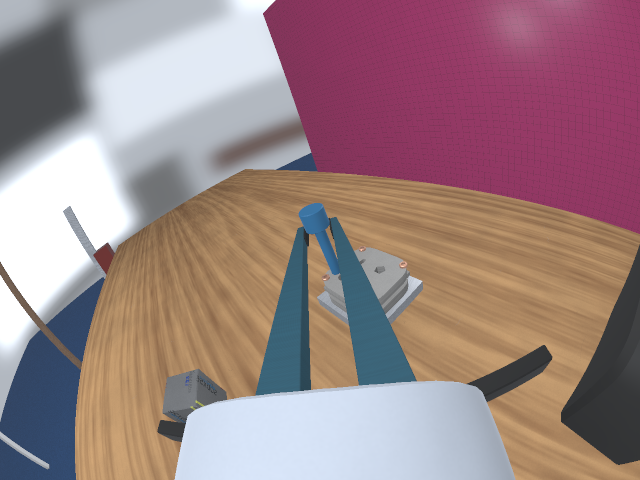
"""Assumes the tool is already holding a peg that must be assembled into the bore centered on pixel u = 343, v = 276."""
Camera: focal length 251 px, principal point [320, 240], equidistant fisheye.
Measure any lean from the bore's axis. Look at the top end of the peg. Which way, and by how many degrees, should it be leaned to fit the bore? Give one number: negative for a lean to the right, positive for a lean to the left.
-3°

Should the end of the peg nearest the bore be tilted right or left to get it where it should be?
left

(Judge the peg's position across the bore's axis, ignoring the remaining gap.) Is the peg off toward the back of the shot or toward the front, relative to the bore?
Toward the back

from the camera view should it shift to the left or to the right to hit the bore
to the right

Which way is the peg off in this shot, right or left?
It's off to the left.
